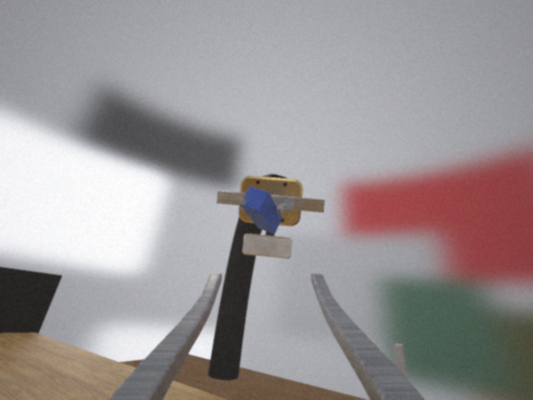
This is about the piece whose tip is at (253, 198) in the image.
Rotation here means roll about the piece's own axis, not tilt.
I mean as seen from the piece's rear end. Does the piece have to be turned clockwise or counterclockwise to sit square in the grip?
Clockwise
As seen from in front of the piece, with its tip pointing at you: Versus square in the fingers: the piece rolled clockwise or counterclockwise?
Clockwise
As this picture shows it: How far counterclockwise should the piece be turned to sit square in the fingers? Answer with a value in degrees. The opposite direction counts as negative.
+20
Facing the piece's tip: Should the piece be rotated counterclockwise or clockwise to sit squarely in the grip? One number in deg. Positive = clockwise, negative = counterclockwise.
-20
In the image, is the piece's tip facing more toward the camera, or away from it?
Toward
